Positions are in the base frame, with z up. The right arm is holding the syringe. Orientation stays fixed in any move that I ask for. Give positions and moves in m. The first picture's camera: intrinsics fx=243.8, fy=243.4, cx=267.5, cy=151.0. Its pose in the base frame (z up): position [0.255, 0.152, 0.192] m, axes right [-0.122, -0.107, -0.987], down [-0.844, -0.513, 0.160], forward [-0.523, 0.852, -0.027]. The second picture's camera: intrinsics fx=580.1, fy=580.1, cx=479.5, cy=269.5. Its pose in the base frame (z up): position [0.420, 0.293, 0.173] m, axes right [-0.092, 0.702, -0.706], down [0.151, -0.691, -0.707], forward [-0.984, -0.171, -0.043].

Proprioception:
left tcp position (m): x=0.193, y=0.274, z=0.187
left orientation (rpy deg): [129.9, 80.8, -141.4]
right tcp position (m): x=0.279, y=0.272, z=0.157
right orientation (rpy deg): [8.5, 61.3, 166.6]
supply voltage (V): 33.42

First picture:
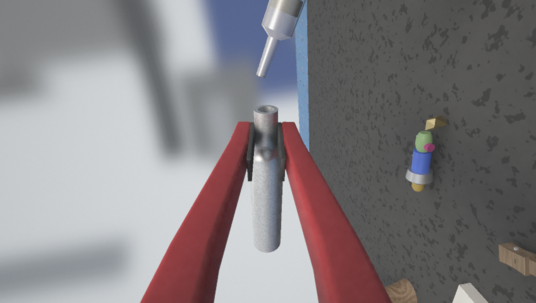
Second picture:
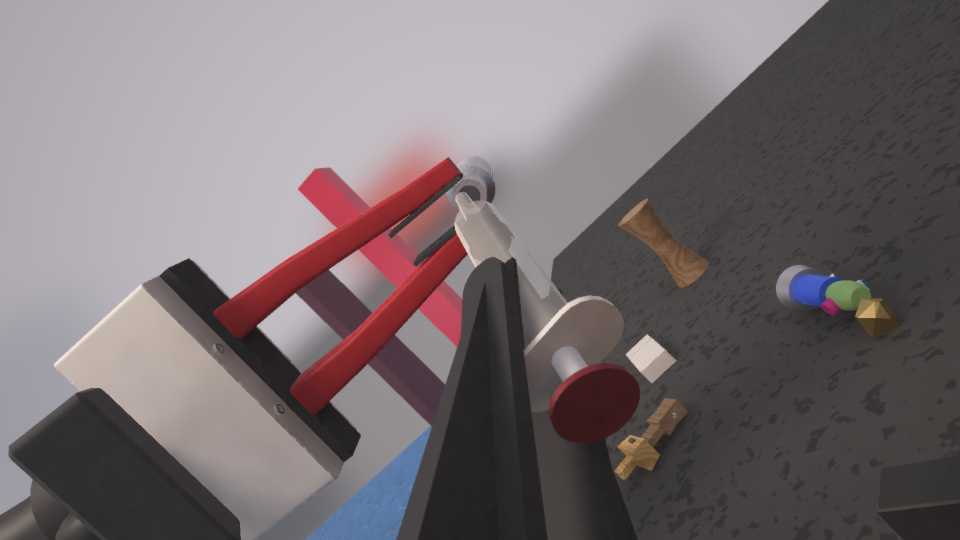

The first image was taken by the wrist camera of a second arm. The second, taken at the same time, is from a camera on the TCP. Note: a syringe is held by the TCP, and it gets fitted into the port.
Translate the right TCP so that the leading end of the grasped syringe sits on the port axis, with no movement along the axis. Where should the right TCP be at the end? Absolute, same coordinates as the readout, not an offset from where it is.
x=0.279, y=0.272, z=0.155
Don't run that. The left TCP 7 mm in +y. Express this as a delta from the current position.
x=0.000, y=0.007, z=0.000
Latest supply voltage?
33.42 V
